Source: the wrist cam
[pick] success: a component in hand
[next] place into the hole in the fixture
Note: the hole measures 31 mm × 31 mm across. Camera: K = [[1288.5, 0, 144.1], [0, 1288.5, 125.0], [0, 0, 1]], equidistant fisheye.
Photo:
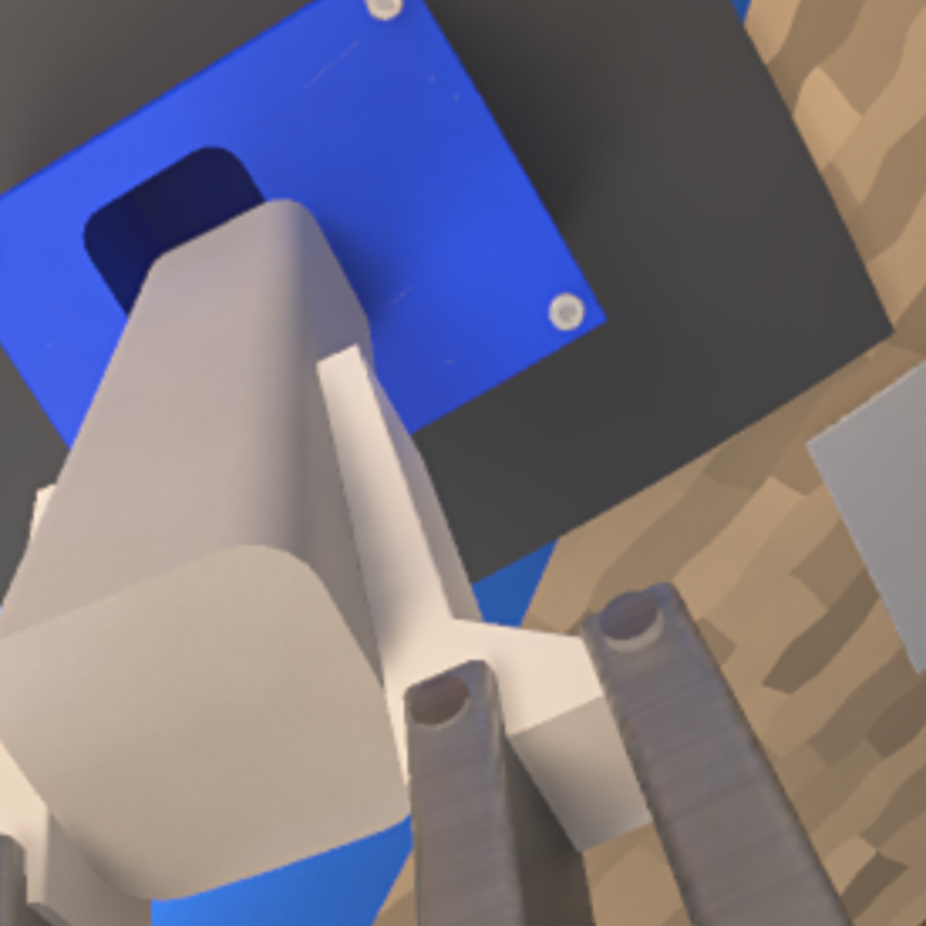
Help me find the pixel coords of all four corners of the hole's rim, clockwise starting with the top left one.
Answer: [69, 226], [223, 132], [320, 289], [165, 377]

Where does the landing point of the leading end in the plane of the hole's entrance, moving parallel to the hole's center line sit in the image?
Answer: [258, 306]

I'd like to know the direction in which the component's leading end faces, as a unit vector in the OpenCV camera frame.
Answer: [0.12, -0.16, 0.98]

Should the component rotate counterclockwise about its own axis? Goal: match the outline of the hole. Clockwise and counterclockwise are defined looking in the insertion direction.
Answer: Yes

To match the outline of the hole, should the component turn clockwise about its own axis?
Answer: No

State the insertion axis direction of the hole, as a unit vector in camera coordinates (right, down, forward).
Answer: [0.15, -0.12, 0.98]

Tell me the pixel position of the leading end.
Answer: [258, 307]

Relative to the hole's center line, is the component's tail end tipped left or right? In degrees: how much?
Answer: Right, 1°

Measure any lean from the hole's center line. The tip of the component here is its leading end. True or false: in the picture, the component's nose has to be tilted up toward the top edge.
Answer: False

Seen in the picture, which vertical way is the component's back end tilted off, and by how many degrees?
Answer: Down, 2°

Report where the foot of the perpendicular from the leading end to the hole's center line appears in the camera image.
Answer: [193, 259]

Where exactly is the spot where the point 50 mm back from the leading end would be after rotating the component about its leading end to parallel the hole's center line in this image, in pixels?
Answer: [235, 405]

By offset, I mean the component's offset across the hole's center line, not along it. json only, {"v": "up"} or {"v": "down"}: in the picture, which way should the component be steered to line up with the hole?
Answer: {"v": "up"}

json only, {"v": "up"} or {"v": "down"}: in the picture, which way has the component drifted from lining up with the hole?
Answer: {"v": "down"}

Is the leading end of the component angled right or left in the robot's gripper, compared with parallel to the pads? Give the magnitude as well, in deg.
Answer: 0°

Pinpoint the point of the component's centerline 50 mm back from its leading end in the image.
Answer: [244, 419]

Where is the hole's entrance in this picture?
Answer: [194, 257]
